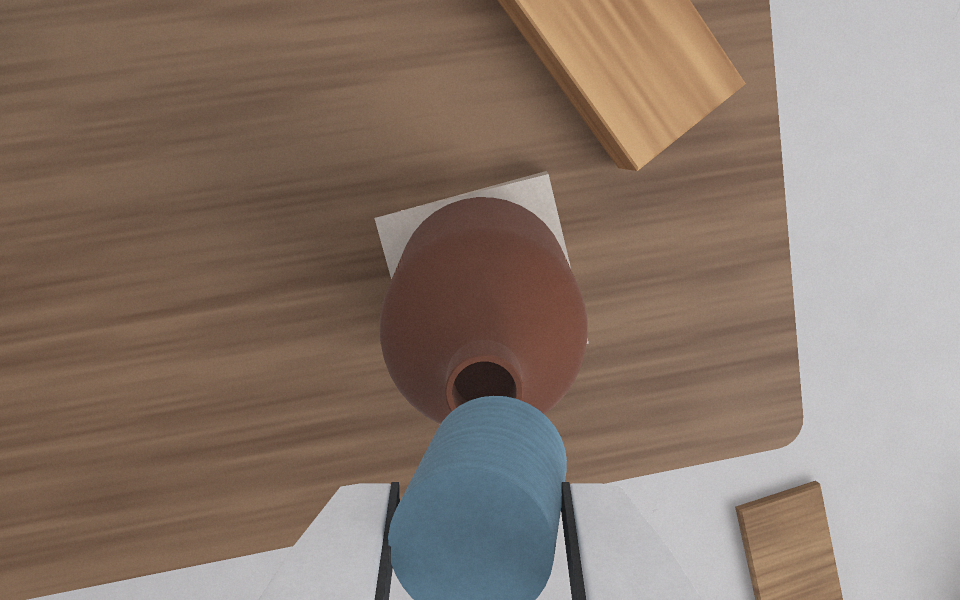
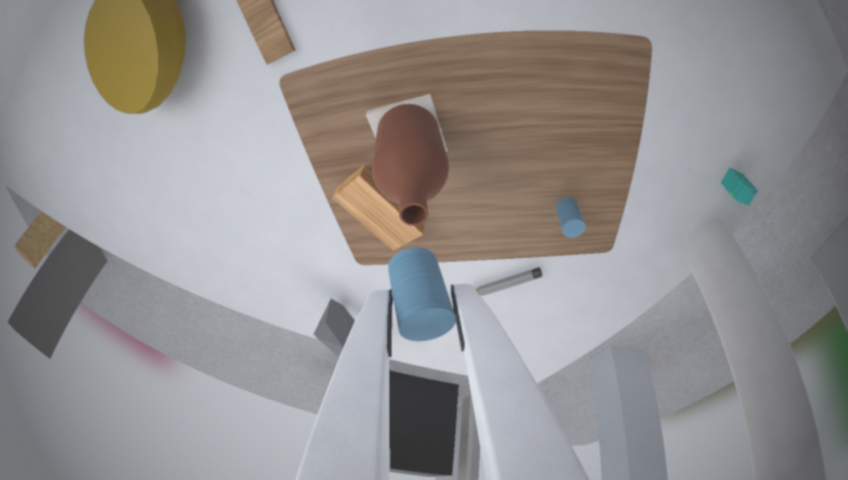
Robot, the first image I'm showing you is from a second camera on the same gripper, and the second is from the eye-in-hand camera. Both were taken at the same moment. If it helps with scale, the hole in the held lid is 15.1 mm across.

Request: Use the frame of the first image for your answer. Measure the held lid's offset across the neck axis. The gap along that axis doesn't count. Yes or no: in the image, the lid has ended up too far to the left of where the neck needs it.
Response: No

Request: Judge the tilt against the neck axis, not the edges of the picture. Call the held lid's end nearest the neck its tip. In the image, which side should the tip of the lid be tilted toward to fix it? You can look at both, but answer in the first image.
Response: Left
